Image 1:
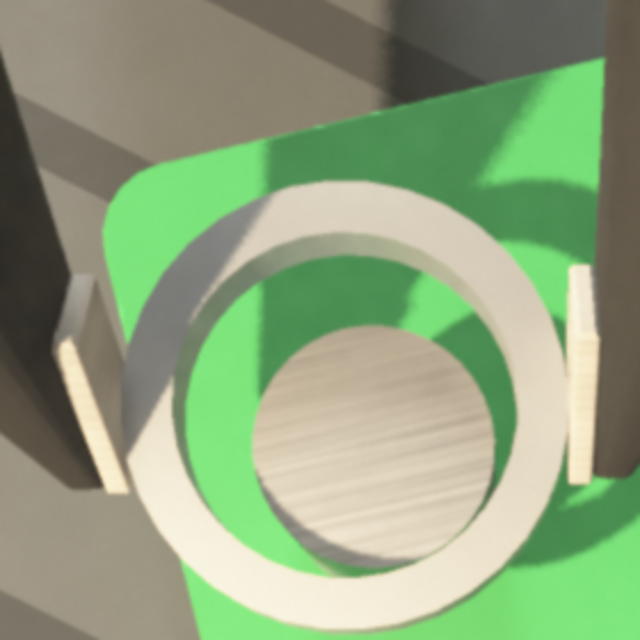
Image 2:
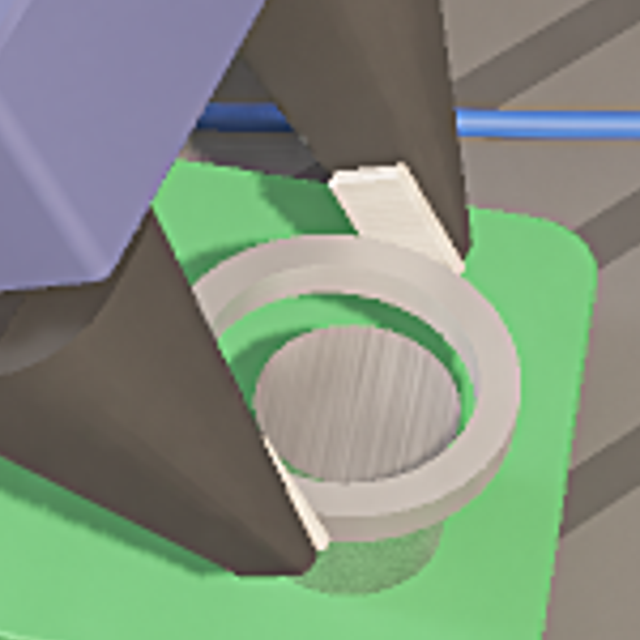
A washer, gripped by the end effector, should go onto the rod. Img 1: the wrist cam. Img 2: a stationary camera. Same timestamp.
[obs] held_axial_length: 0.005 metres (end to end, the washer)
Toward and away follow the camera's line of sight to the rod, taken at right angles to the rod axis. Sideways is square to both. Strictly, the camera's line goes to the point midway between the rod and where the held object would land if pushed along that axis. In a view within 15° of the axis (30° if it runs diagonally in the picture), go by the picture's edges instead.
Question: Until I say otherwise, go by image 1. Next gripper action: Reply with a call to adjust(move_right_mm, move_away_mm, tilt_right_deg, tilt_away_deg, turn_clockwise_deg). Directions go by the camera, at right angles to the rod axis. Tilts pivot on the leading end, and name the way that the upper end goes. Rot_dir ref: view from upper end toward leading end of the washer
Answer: adjust(1.0, -2.8, 0, 0, 0)
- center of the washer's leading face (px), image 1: [352, 420]
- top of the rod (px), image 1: [373, 446]
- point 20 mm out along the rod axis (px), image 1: [349, 388]
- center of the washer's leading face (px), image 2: [336, 399]
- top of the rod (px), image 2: [357, 404]
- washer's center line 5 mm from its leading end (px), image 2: [339, 374]
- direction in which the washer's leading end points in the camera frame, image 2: [-0.05, 0.63, 0.78]
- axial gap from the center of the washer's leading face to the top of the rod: 0.22 cm
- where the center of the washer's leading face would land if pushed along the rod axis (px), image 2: [335, 410]
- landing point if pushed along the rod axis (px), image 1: [354, 426]
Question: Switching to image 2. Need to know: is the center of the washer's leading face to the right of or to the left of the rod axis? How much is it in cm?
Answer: 0.27 cm left
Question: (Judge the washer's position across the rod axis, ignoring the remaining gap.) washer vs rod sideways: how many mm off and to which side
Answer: 2.7 mm, left
